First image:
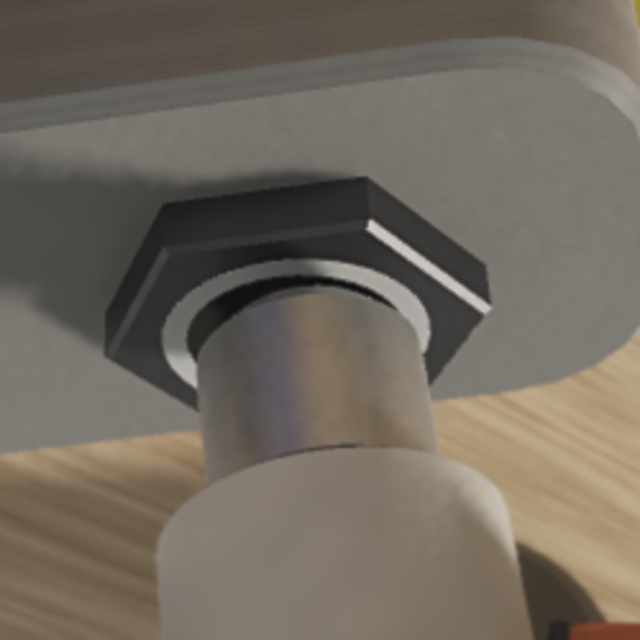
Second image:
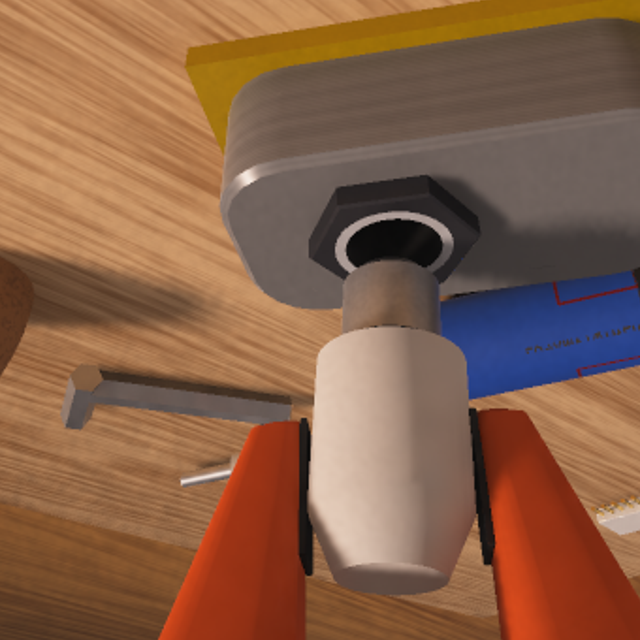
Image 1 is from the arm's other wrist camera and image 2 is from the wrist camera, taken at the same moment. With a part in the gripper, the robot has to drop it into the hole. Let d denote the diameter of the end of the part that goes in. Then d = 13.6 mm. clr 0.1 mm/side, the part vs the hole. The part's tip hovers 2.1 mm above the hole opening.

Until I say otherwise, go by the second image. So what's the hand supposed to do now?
Tilt the part's rear end 4 degrees to the right, pivoting on its tip. Move the part 1 mm to the right and 4 mm toward the viewer. Then guide it straight in.

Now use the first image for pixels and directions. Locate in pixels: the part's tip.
(304, 332)

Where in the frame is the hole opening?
(296, 337)

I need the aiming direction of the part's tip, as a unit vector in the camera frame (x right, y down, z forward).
[-0.10, -0.73, 0.68]

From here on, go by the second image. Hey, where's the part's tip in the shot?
(391, 275)

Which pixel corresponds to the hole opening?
(394, 248)

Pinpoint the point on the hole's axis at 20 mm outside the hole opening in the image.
(405, 378)

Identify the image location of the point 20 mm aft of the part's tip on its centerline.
(391, 407)

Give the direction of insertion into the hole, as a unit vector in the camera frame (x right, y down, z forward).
[-0.03, -0.74, 0.67]

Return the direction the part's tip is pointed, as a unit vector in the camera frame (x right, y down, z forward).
[0.03, -0.75, 0.66]

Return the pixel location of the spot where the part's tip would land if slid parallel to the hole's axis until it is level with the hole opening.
(390, 264)

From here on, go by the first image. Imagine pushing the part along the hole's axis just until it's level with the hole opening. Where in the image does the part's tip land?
(303, 303)
